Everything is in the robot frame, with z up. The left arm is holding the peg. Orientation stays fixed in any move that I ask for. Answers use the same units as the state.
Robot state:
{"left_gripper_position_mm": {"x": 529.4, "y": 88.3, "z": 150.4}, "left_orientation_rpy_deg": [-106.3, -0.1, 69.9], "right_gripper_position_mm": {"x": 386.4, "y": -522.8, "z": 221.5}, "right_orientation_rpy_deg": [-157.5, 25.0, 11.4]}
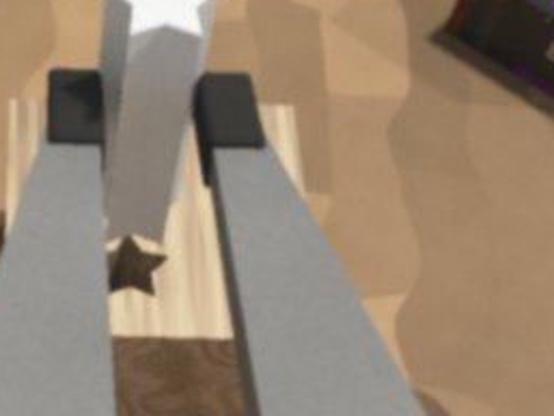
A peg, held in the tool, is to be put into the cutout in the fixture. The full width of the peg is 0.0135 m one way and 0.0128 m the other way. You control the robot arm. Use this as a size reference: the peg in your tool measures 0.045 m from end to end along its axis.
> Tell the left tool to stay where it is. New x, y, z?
{"x": 529.4, "y": 88.3, "z": 150.4}

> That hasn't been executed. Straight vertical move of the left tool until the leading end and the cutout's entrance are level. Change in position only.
{"x": 0.0, "y": 0.0, "z": -26.4}
